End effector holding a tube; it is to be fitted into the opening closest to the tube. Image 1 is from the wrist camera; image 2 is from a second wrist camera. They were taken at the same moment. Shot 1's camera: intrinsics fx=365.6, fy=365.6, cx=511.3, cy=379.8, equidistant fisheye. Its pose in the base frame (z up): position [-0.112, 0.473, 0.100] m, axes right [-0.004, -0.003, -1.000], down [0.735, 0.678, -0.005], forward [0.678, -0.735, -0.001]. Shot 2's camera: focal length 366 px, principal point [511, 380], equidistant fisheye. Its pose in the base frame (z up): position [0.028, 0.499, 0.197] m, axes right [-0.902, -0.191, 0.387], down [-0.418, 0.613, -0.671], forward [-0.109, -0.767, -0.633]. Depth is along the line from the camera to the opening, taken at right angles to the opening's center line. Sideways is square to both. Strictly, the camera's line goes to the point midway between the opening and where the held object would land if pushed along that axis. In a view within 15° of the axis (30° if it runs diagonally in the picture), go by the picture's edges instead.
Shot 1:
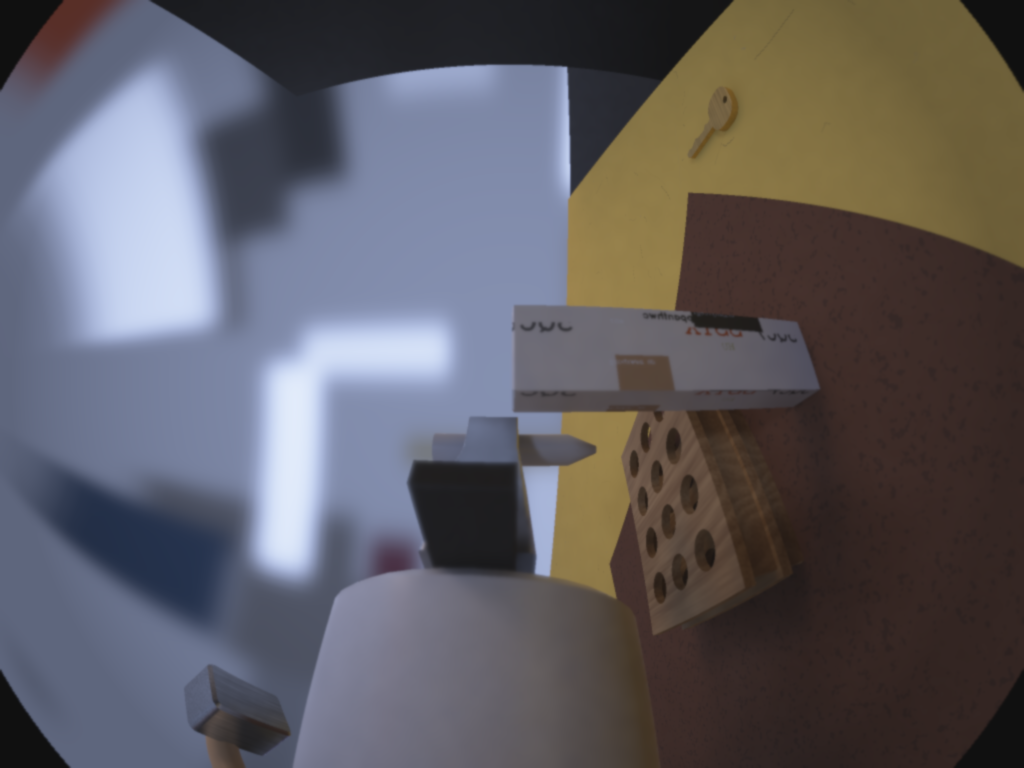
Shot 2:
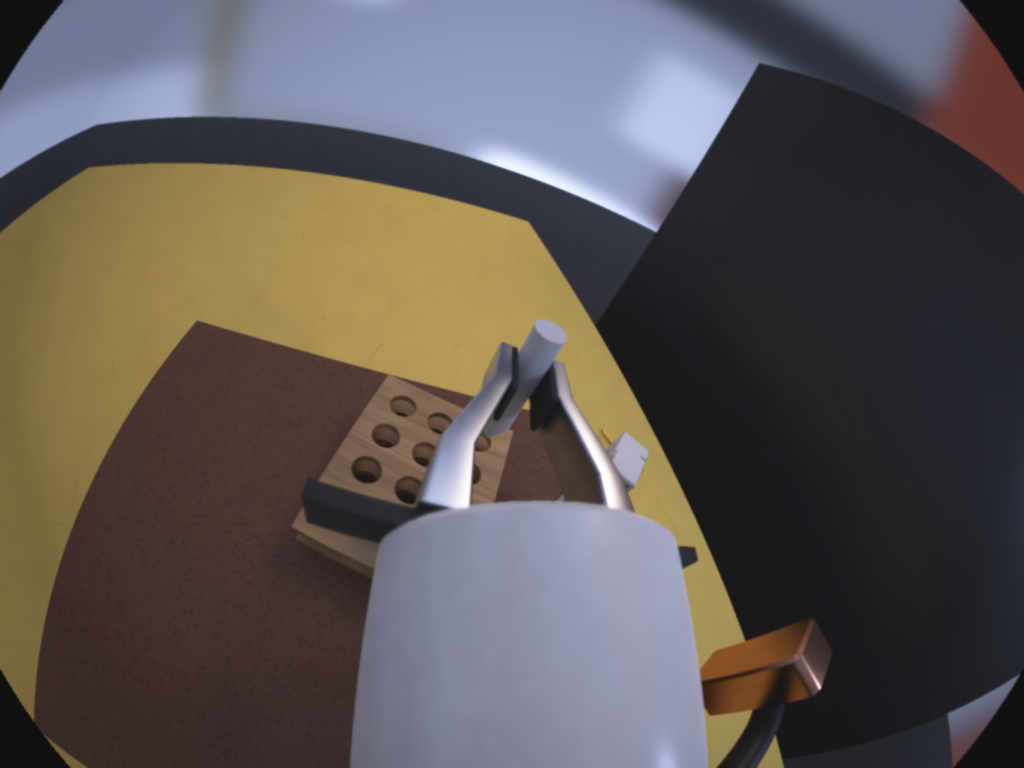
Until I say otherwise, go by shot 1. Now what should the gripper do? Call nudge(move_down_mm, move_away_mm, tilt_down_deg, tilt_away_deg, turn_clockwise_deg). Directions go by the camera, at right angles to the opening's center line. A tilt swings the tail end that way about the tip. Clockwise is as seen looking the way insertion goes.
nudge(-0.1, -1.0, 0, 0, 0)
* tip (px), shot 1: [595, 449]
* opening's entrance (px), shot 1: [673, 446]
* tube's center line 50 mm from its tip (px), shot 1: [474, 449]
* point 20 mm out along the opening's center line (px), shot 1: [630, 448]
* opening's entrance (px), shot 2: [467, 472]
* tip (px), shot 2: [487, 435]
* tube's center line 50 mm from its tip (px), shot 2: [532, 361]
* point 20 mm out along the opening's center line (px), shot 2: [478, 453]
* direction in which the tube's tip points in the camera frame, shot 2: [-0.39, 0.67, 0.63]
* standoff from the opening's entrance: 35.2 mm
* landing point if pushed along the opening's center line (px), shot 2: [466, 471]
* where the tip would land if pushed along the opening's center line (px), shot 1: [672, 446]
